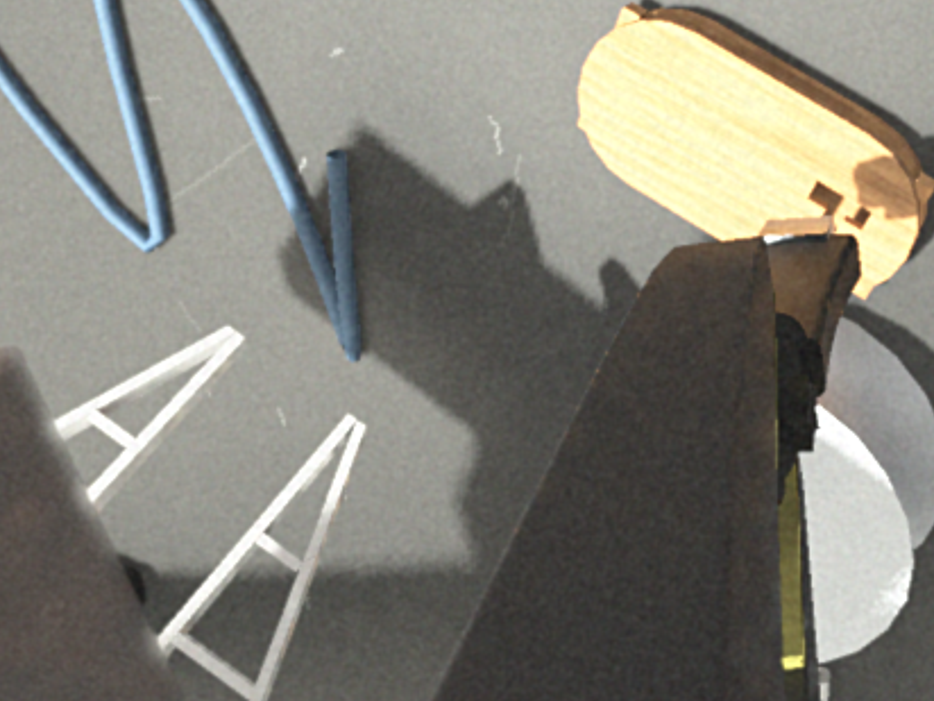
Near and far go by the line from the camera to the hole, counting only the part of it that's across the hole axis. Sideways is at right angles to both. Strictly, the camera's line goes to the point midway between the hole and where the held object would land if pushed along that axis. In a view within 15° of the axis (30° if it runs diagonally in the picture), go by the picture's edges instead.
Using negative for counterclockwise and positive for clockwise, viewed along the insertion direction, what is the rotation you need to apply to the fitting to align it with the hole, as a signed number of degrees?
+35°
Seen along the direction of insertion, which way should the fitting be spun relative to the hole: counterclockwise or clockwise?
It should be spun clockwise.
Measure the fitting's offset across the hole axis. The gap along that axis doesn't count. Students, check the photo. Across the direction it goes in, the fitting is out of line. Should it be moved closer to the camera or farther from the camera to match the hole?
Farther
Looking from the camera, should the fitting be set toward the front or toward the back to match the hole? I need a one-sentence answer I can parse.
It should be set toward the back.
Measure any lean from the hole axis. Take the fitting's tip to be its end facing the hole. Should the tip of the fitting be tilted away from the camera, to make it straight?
No
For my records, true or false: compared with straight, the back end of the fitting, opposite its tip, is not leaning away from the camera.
True
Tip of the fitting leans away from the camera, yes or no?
Yes
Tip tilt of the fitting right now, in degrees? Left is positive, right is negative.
+4°
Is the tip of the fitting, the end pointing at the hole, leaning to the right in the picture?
No
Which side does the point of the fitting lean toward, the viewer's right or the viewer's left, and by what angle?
The viewer's left, 4°
